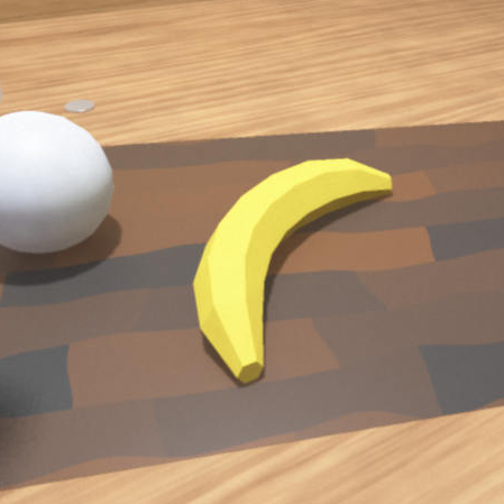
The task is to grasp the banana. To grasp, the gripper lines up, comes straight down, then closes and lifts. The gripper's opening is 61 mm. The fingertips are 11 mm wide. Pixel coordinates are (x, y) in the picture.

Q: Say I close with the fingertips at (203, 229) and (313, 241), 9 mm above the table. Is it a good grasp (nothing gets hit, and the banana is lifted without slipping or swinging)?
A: Yes
